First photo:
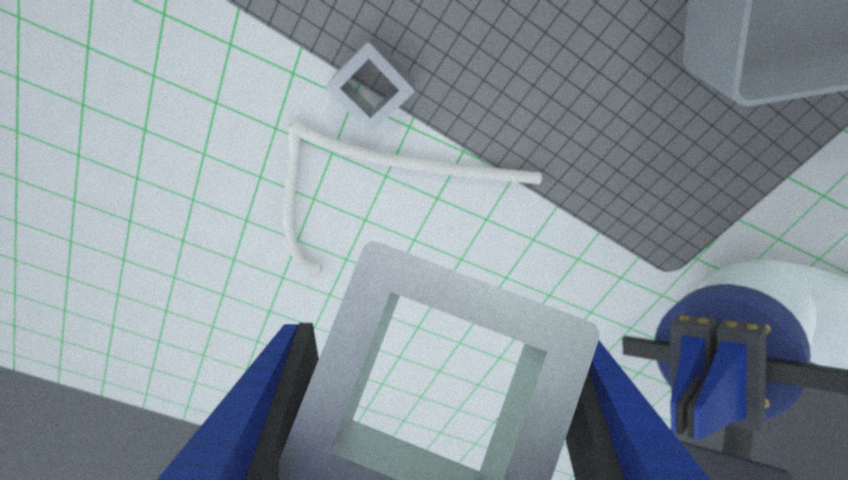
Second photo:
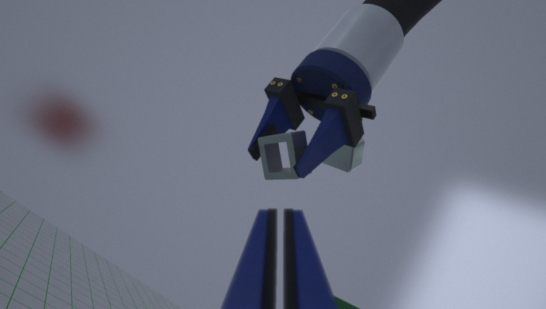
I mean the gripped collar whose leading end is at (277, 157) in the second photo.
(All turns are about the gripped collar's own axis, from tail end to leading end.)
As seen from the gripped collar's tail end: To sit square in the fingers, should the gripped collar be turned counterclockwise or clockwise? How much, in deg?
counterclockwise, 20 deg
